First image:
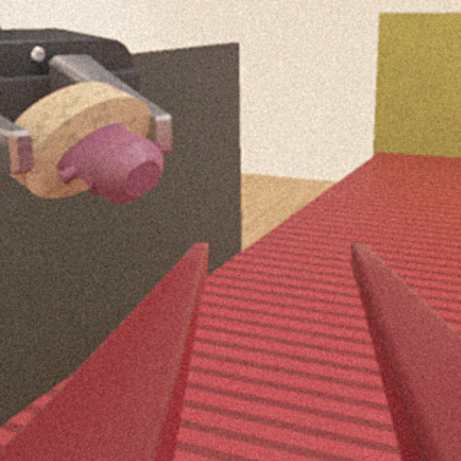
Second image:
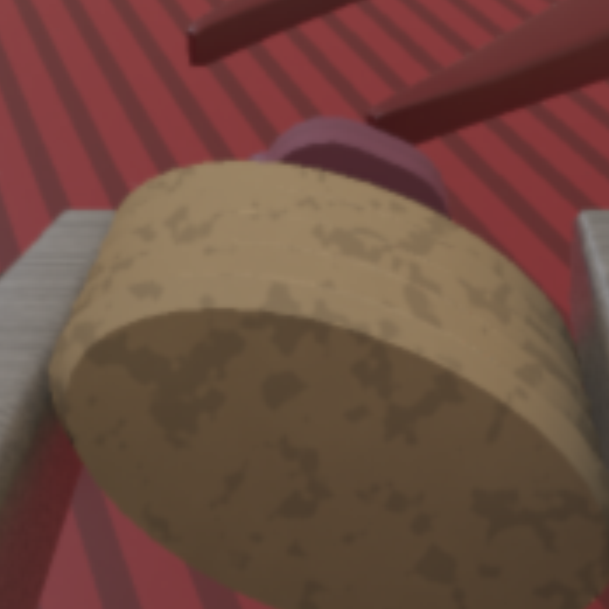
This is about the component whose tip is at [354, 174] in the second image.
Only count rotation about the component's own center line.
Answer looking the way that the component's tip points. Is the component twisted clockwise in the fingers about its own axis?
Yes

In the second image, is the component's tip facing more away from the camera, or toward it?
Away
